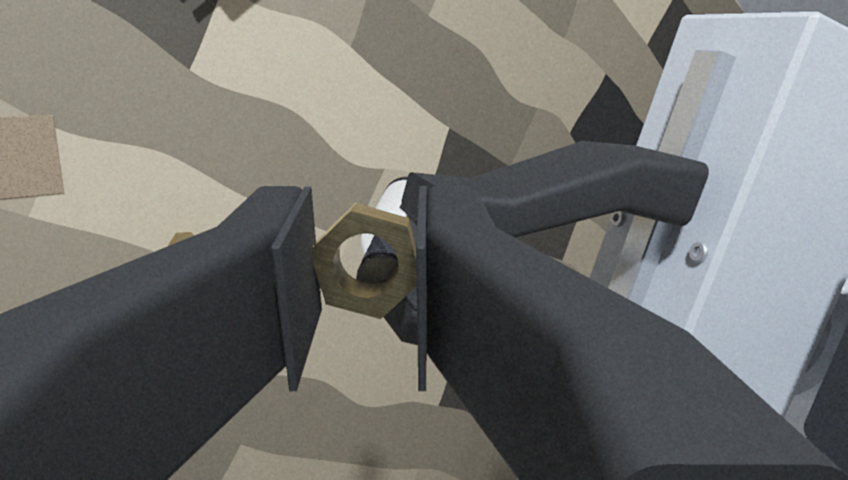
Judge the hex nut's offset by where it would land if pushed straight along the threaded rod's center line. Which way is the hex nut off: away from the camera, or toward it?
toward
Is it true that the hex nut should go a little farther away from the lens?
Yes
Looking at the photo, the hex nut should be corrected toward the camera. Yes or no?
No
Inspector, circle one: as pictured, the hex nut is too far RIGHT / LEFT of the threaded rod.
Left
